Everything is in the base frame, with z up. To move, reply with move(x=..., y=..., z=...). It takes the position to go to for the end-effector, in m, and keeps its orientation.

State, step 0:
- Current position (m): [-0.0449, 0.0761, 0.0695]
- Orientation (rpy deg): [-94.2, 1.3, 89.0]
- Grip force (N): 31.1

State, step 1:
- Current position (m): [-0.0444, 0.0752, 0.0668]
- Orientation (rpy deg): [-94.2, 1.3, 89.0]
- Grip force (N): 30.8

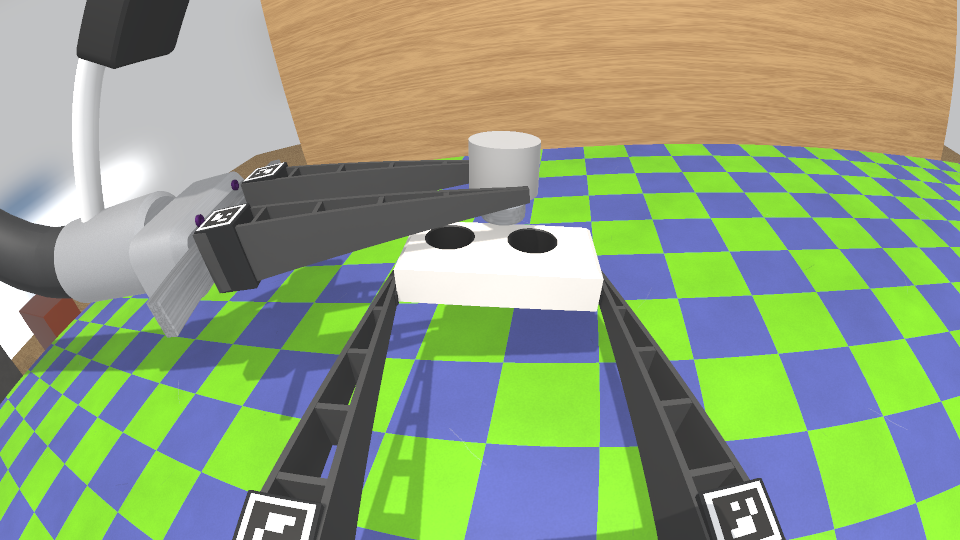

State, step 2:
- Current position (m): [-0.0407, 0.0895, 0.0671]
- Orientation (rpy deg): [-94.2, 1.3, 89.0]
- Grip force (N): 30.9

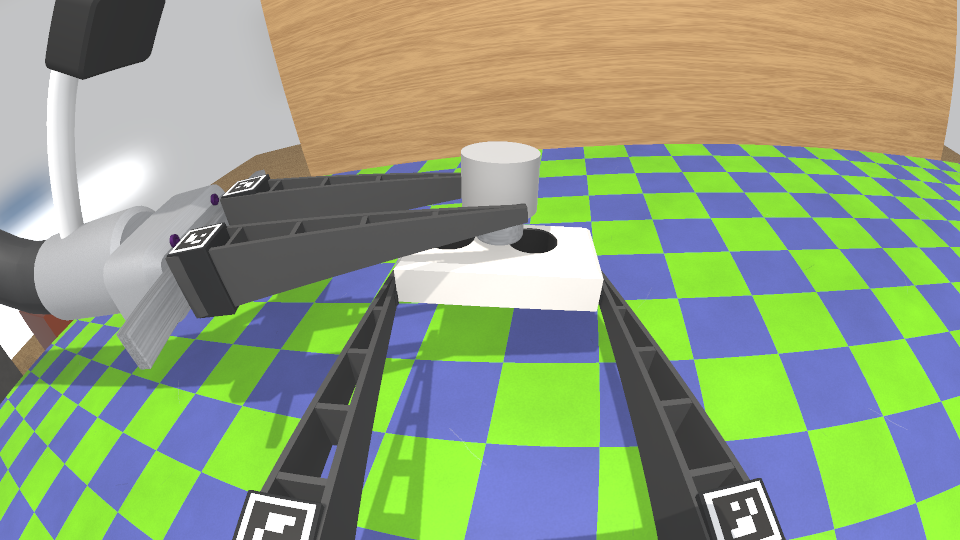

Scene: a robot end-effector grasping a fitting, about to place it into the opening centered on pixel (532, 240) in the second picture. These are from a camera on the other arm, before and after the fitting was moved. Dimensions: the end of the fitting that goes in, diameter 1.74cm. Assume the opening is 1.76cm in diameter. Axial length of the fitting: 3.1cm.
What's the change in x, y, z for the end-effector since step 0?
[0.0042, 0.0134, -0.0024]
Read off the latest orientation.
[-94.2, 1.3, 89.0]
